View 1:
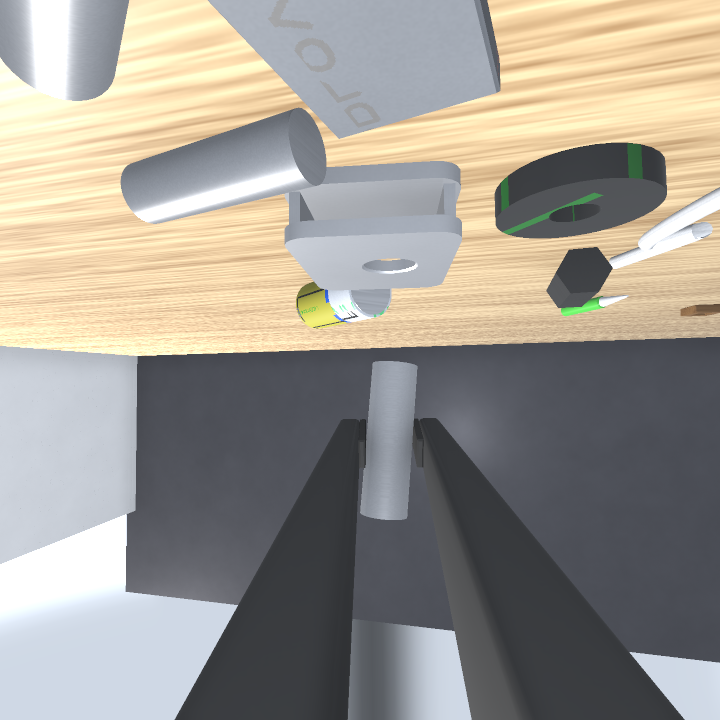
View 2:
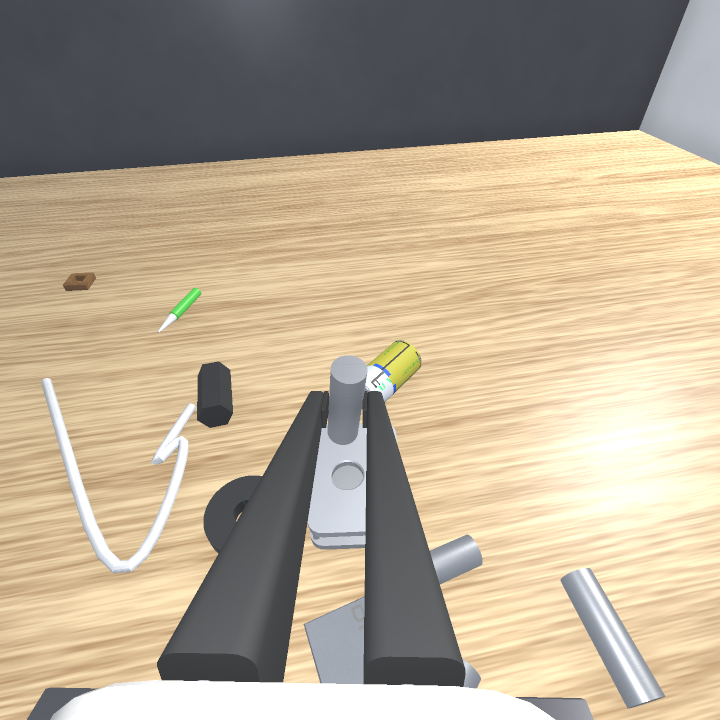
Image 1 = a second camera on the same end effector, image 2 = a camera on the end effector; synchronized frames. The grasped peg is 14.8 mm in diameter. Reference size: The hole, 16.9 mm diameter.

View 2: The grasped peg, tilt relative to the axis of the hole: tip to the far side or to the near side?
Far side
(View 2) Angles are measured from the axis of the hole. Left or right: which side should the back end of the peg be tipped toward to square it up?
Left
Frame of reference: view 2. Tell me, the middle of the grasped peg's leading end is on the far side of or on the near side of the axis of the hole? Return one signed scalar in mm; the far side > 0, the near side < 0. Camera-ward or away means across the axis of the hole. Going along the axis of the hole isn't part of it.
3.9
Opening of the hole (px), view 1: (389, 266)
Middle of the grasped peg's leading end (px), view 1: (394, 364)
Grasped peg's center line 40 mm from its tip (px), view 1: (385, 489)
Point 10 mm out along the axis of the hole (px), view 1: (390, 296)
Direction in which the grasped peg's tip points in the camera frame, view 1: [0.09, -0.98, 0.16]
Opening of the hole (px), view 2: (347, 474)
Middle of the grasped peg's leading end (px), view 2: (342, 431)
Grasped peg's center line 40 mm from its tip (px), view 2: (347, 381)
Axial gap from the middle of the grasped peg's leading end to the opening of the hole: 32.1 mm
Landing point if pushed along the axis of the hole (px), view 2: (345, 468)
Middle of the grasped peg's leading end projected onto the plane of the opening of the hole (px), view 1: (393, 269)
